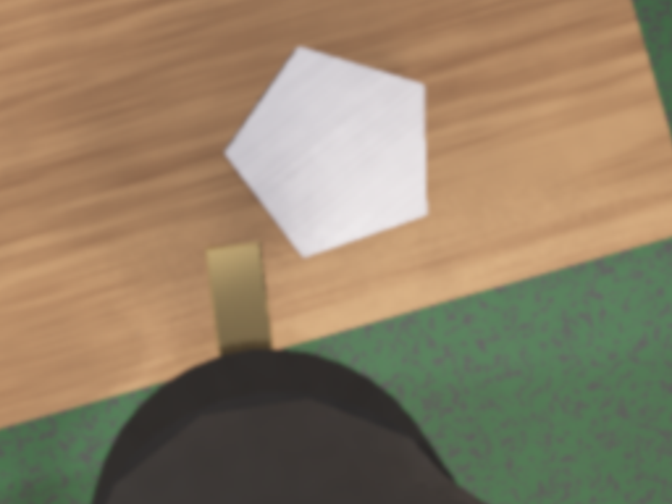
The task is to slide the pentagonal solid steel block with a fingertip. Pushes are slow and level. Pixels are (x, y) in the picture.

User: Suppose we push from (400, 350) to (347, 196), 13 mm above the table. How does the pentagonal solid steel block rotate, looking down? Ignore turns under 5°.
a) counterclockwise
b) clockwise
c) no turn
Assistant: c
